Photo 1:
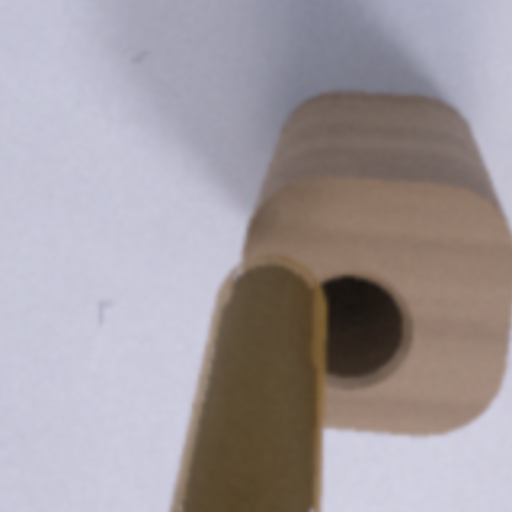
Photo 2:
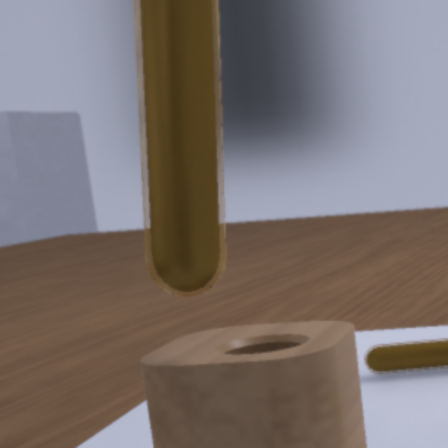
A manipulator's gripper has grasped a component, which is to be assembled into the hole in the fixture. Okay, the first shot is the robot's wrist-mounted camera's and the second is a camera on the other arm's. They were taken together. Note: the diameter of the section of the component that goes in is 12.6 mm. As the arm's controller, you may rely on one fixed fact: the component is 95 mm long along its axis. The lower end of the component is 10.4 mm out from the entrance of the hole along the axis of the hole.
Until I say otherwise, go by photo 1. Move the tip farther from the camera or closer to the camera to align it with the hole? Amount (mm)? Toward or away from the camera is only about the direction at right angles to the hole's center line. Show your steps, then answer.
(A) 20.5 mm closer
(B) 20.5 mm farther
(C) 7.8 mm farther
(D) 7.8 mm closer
Photo 1: tip at [272, 288], hole at [348, 330]
Photo 2: tip at [187, 295], hole at [262, 343]
Let g be the gap along the axis, d the offset away from photo 1's camera, and s the offset to the right in photo 1
s ≈ -9.7 mm
In photo 1 it looks -4.5 mm out along the axis: 0.34 g + 0.94 d + 0.08 s = -4.5
In photo 2 it looks 9.2 mm out along the axis: 0.98 g - 0.07 d + 0.17 s = 9.2
Solving: g = 10.5 mm, d = -7.8 mm
Answer: C

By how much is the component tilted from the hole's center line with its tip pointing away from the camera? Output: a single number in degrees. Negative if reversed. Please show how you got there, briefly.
Tip at [272, 288]
30 mm back along its center line: [257, 413]
If it were straight, that would be at [249, 386]
The difference has a component of 25.9 px farther from the camera
At about 9.67 px/mm, that's 25.9 / 9.67 = 2.7 mm
Its rear end leans asin(2.7 / 30) = 5° that way, so its tip points closer to the camera
Answer: -5

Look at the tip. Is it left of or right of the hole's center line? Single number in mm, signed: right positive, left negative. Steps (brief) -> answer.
Tip at [272, 288], hole at [348, 330]
Gap along the axis ≈ 10.4 mm
Pushed straight in, it lands at [278, 262]
Its miss has a component of 77.9 px left
Scale that way ≈ 7.99 px/mm
Offset = 77.9 / 7.99 = 9.7 mm
Answer: -9.7
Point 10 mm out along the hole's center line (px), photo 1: [347, 359]
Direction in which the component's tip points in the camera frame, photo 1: [0.11, -0.40, 0.91]
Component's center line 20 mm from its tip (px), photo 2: [182, 170]
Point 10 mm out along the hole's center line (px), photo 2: [255, 286]
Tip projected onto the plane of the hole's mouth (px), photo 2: [196, 358]
